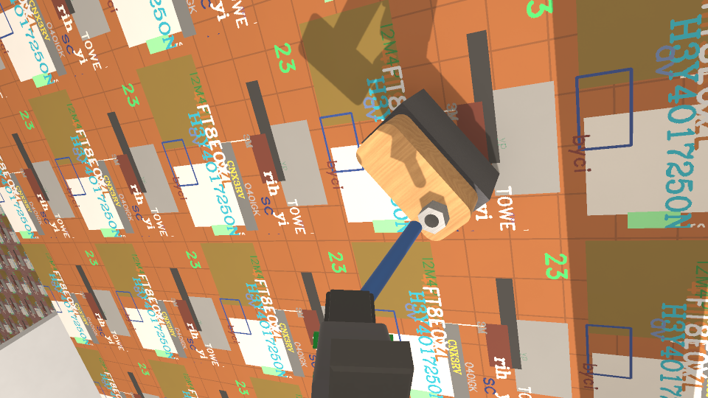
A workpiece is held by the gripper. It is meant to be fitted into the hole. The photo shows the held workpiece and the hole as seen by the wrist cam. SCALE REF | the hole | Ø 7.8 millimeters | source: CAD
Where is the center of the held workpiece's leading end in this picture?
[415, 227]
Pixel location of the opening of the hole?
[431, 220]
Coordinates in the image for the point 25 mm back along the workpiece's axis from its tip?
[397, 252]
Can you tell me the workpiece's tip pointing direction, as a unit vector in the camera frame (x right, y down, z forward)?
[0.44, -0.43, 0.79]
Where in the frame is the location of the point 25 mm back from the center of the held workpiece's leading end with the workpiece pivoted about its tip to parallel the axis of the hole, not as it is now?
[399, 250]
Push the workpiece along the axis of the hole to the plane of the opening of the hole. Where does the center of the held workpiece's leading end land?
[423, 213]
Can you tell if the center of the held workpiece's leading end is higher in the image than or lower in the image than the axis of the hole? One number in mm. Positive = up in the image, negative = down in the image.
3
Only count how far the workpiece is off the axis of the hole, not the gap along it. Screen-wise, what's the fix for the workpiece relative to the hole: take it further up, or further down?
Take it further down on the screen.
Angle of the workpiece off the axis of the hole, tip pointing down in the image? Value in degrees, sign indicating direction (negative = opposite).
-2
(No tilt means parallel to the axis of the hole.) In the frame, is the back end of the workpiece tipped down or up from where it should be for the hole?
down
